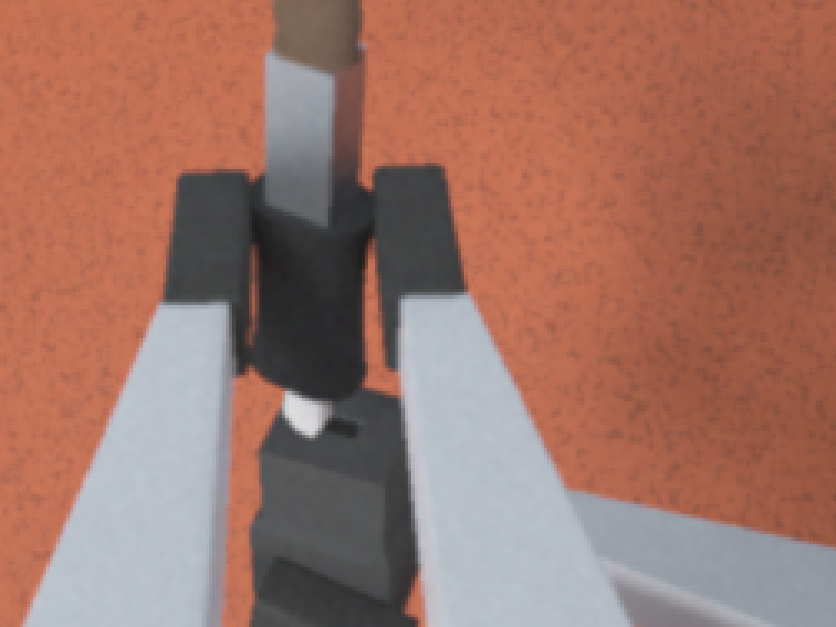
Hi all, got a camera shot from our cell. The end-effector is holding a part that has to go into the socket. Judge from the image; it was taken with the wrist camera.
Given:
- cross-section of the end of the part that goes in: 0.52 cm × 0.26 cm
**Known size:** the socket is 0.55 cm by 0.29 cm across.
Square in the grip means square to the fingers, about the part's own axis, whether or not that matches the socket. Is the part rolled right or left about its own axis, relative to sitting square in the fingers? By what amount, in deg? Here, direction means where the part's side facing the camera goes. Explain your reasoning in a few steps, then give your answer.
Across its tip, its midline runs from (298, 426) to (314, 433)
Square in the fingers, that would run from (297, 429) to (316, 429)
So it's rolled about 31° left
Final answer: Left, 31°
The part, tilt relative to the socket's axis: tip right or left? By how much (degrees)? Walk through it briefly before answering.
Tip at (306, 429)
50 mm back along its center line: (315, 111)
If it were straight, that would be at (294, 109)
The difference has a component of 20.5 px right
At about 9.19 px/mm, that's 20.5 / 9.19 = 2.2 mm
Its back end leans asin(2.2 / 50) = 3° that way, so its tip points left
Final answer: Left, 3°
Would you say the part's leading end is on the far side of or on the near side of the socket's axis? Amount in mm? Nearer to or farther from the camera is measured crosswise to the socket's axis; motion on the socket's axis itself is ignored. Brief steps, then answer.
Tip at (306, 429), socket at (339, 425)
Gap along the axis ≈ 8.6 mm
Pushed straight in, it lands at (308, 474)
Its miss has a component of 48.7 px to the near side
Scale that way ≈ 5.91 px/mm
Offset = 48.7 / 5.91 = 8.2 mm
Final answer: Near side, 8.2 mm
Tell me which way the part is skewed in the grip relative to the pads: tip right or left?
Left
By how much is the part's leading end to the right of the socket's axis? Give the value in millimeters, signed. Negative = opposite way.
-4.4
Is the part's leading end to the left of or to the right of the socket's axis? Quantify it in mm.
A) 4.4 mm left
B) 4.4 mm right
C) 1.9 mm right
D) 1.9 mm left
A
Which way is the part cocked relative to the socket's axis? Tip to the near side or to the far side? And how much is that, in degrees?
0°
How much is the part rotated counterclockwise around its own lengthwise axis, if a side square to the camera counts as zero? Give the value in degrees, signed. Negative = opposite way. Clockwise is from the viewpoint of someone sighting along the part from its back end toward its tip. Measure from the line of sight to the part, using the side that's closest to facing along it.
-29
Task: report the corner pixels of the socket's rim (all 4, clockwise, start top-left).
(324, 412), (361, 422), (354, 438), (317, 427)
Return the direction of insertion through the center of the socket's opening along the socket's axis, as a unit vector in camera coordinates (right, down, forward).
[0.01, 0.86, 0.50]
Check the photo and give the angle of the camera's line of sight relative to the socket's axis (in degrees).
42°
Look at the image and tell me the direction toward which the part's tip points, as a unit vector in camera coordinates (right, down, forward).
[-0.03, 0.86, 0.51]
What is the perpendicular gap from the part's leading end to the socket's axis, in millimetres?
9.4 mm
